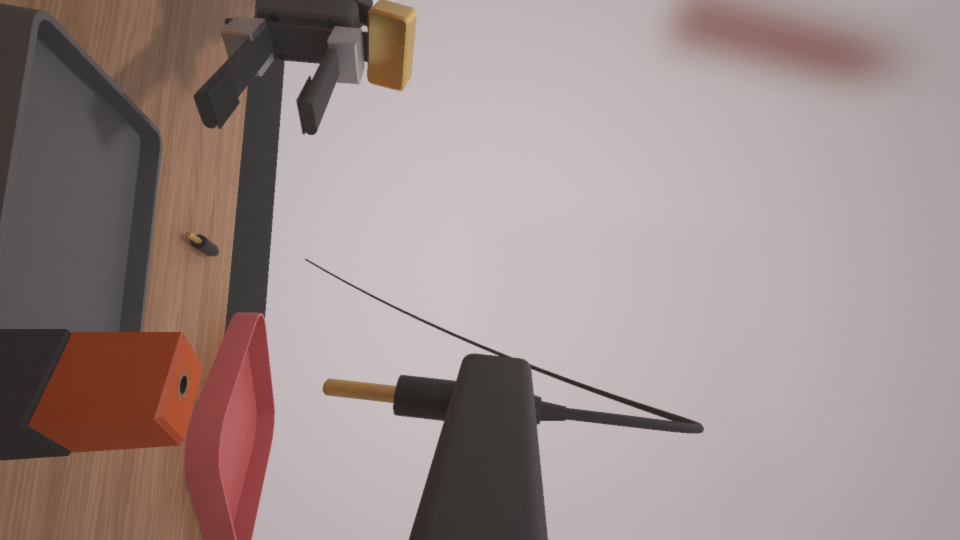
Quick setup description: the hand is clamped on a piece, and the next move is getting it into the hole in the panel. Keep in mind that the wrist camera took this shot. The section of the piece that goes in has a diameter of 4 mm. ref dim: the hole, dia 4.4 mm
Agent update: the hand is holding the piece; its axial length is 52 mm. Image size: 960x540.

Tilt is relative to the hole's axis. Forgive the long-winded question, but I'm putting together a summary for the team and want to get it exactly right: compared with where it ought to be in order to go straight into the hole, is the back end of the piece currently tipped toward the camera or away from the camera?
Toward

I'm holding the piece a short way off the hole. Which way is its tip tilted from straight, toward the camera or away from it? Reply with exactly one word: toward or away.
away

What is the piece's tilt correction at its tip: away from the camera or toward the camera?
The tip needs 18° toward the camera.

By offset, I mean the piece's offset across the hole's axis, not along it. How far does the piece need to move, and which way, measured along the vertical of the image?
2 mm toward the top

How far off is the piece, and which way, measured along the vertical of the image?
2 mm toward the bottom

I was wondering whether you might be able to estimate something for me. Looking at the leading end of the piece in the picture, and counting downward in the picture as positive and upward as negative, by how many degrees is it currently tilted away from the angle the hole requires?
-8°

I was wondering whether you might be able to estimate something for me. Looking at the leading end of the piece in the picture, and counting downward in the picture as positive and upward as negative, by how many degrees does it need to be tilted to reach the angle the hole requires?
+8°

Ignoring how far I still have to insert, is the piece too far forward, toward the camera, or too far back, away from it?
It's too far forward.
